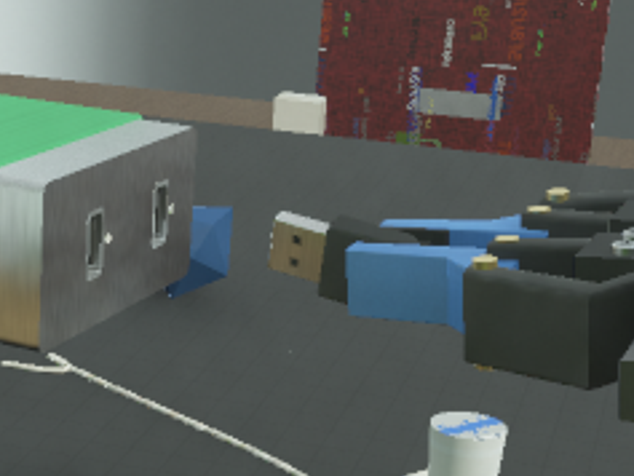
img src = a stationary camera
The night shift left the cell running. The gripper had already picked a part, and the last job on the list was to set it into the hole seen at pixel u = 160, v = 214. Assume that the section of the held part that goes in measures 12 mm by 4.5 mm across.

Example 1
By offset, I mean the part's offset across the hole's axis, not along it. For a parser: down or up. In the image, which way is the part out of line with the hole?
down

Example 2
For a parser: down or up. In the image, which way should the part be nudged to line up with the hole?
up

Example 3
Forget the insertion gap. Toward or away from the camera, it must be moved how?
Away from the camera

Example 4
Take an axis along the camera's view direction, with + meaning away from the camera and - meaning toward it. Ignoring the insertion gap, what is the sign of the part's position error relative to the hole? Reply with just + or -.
-

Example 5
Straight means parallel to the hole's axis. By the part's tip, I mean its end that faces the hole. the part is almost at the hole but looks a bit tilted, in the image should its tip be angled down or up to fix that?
its tip should be angled down.

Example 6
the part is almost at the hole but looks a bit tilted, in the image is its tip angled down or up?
its tip is angled up.
